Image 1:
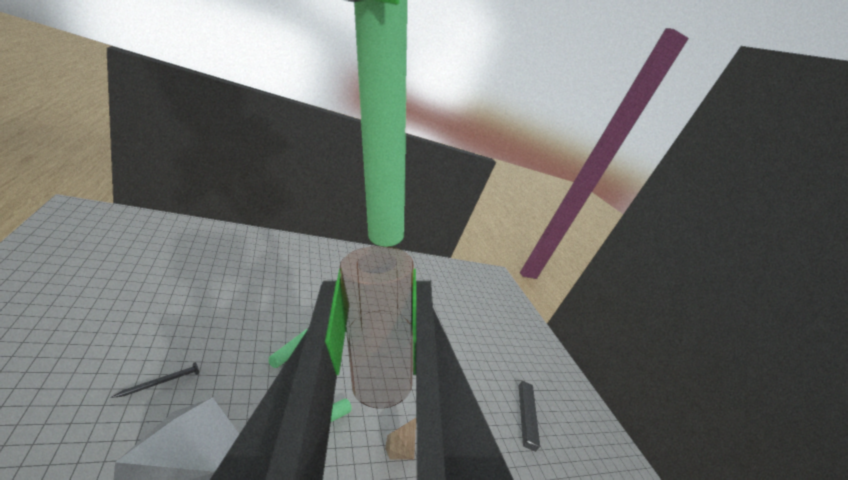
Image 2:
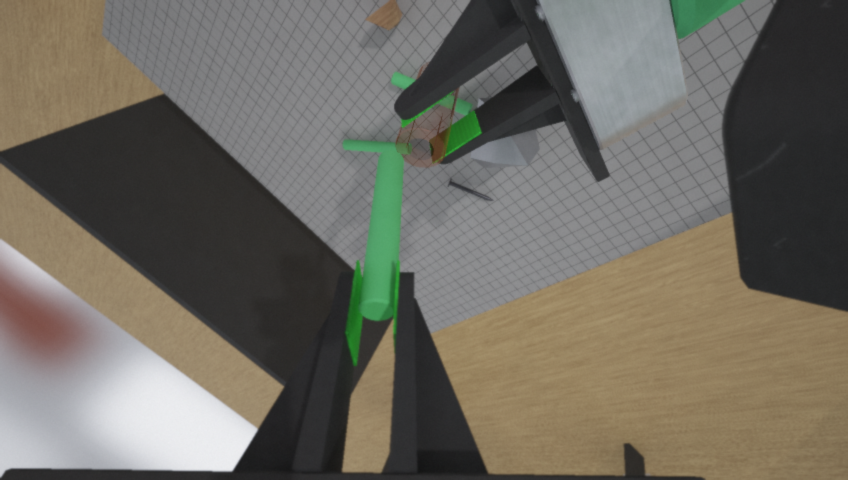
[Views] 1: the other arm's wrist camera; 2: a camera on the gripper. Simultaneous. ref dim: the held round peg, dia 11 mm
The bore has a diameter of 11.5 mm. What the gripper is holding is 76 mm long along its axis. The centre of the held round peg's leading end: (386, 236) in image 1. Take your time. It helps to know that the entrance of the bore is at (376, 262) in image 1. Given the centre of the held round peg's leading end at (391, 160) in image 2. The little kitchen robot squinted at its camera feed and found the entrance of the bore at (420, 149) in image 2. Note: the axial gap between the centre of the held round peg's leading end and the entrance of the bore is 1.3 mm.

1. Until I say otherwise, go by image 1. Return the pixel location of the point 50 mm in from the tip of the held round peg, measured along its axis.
(382, 68)
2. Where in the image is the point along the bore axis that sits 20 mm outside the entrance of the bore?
(373, 196)
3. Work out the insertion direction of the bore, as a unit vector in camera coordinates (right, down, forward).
[-0.01, 0.88, 0.48]
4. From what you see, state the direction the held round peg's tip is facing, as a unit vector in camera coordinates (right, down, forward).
[-0.04, 0.73, 0.68]
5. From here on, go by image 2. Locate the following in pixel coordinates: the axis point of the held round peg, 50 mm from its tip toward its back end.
(383, 245)
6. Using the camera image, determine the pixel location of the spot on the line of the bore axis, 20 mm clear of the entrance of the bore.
(410, 185)
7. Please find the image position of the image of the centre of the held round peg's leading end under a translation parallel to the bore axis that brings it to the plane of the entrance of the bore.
(391, 158)
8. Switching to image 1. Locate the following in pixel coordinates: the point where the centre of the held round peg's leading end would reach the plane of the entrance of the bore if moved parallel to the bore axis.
(386, 239)
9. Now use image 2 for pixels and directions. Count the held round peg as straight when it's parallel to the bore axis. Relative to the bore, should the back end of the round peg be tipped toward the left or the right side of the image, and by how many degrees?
Toward the left side, 7.7 degrees
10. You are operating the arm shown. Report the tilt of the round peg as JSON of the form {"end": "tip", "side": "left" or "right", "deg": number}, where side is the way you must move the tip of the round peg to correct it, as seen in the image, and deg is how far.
{"end": "tip", "side": "right", "deg": 7.7}
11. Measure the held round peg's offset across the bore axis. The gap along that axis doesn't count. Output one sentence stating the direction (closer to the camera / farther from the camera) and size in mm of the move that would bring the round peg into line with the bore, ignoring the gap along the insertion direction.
Move it 9.8 mm closer to the camera.
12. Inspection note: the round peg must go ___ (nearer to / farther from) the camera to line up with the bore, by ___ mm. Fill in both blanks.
Nearer to, 9.8 mm
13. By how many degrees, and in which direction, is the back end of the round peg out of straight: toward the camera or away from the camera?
11.9°, toward the camera
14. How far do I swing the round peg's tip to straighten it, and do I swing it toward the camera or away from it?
11.9°, toward the camera
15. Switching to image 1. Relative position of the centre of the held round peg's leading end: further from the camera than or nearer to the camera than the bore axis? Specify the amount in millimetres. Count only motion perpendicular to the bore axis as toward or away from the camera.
Further, 13.9 mm
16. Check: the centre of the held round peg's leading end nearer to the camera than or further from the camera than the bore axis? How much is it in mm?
Further, 13.9 mm
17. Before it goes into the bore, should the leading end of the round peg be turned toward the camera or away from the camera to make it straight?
toward
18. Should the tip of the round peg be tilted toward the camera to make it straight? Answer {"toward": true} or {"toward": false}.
{"toward": true}
